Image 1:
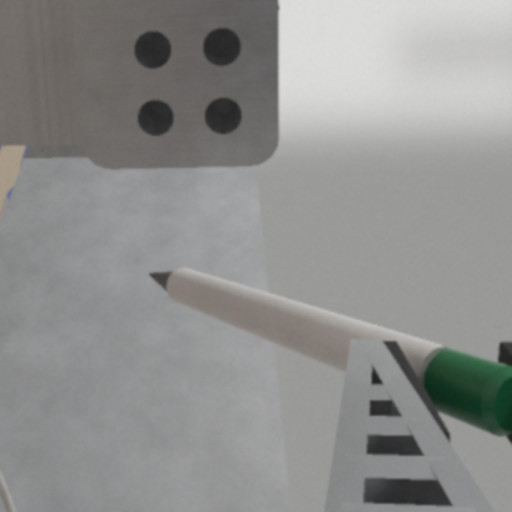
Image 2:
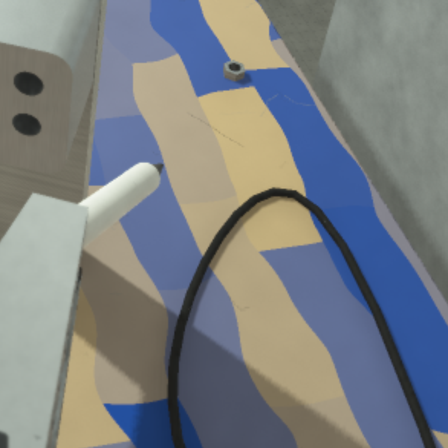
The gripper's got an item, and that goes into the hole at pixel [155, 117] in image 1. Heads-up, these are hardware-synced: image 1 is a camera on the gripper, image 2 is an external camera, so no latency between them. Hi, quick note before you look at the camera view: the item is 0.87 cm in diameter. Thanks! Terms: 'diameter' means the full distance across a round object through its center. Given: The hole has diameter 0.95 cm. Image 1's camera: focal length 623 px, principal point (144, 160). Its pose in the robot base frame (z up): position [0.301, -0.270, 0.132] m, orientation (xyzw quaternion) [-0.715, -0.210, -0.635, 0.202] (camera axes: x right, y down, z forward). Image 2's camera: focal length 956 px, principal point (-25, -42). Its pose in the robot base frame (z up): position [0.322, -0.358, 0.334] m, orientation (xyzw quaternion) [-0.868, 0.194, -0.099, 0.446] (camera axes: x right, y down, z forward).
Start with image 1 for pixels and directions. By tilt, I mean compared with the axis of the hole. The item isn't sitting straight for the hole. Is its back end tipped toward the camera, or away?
Toward
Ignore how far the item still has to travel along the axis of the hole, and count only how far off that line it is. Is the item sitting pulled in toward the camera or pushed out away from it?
Pushed out away from the camera, 41.5 mm.
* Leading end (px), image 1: (150, 274)
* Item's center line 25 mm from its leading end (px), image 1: (196, 290)
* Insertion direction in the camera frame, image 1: [0.10, -0.22, 0.97]
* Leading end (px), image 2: (162, 165)
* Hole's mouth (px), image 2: (26, 124)
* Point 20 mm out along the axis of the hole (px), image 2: (8, 170)
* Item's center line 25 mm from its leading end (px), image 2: (138, 182)
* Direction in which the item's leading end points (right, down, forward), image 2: [0.44, 0.00, 0.90]
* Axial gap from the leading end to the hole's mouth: 0.4 mm
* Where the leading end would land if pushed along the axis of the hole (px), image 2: (162, 164)
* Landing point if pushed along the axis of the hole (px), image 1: (150, 273)
